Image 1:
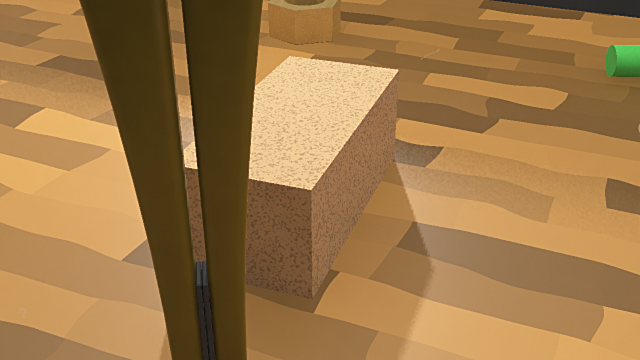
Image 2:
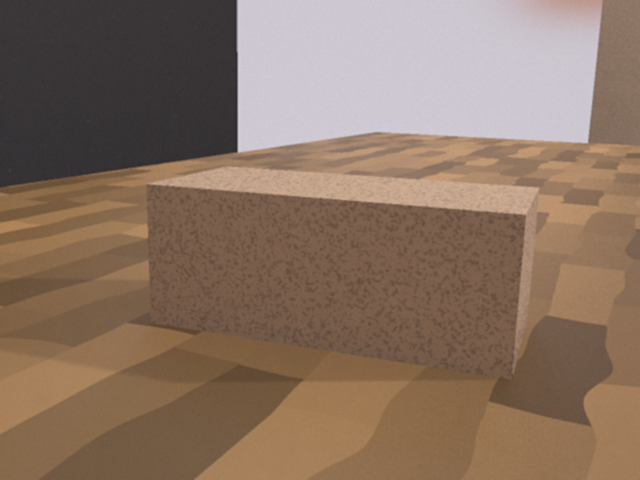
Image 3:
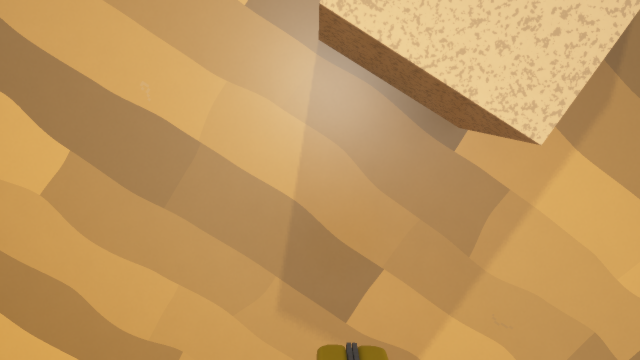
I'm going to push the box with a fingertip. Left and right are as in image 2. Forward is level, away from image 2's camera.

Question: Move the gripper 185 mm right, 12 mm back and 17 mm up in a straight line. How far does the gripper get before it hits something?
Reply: About 57 mm
